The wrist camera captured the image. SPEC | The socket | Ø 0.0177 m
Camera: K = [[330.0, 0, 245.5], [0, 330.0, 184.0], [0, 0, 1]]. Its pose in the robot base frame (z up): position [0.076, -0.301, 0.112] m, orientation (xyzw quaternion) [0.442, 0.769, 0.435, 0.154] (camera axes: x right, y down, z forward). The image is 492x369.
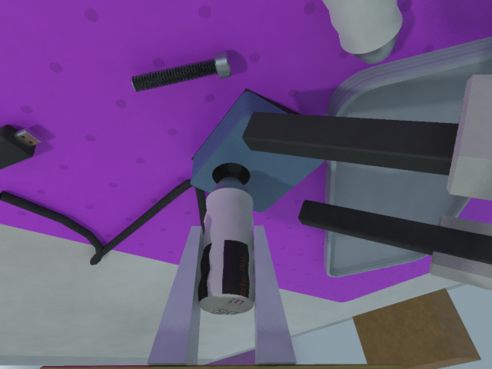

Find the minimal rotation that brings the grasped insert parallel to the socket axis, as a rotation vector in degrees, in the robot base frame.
[0, 0, 0]
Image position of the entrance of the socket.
(231, 176)
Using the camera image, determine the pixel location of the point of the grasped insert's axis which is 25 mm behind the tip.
(228, 230)
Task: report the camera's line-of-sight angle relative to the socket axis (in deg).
48°
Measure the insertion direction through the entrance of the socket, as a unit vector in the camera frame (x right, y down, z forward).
[-0.01, -0.75, 0.66]
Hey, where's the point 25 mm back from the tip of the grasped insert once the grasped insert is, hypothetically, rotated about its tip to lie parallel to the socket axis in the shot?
(228, 230)
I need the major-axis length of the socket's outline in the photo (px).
38 px
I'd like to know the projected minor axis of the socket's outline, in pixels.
25 px
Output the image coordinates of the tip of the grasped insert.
(230, 184)
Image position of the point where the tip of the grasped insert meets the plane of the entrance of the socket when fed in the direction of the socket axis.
(230, 175)
